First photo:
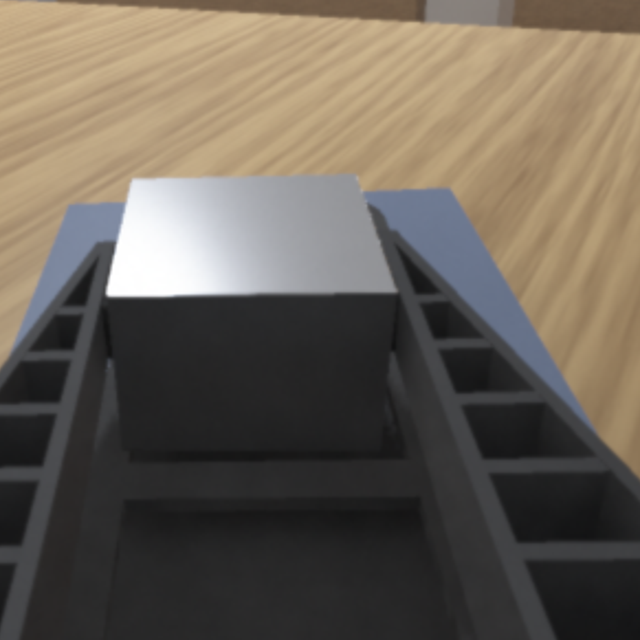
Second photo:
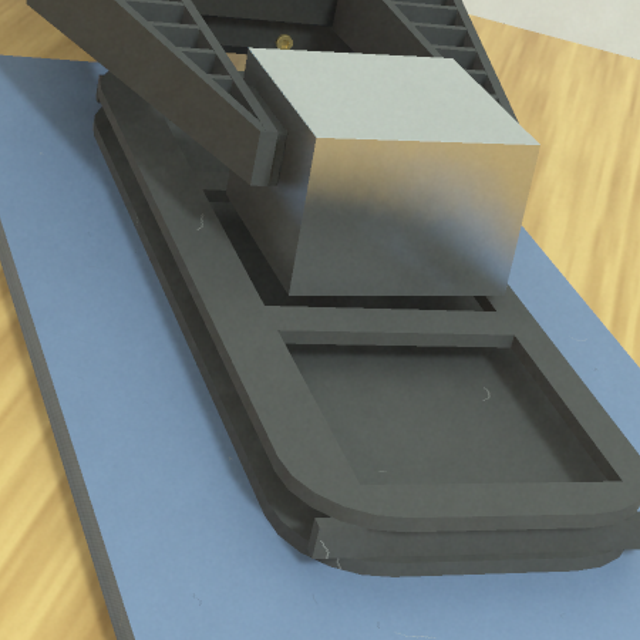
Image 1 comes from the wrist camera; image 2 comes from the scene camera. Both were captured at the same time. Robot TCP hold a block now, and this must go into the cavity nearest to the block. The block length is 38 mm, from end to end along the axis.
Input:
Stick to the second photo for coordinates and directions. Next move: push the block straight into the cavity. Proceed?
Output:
Not yet. Tilt the block's tail end 2 deg right, pivoting on its bottom. Move the block 3 mm left. Then slide it straight in.
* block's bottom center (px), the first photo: (245, 373)
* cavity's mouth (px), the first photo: (261, 379)
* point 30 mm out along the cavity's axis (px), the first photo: (258, 264)
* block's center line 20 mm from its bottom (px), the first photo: (245, 299)
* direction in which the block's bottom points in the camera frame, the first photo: [0.05, 0.86, 0.50]
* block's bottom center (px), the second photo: (361, 243)
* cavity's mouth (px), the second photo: (345, 248)
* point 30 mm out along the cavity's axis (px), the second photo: (372, 132)
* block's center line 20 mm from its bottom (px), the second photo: (376, 165)
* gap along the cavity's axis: 2 mm
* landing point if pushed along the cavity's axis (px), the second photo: (359, 249)
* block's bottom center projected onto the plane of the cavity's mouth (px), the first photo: (246, 379)

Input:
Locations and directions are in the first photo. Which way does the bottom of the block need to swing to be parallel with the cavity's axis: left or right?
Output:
right

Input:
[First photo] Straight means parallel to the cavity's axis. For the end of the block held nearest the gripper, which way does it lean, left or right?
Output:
right
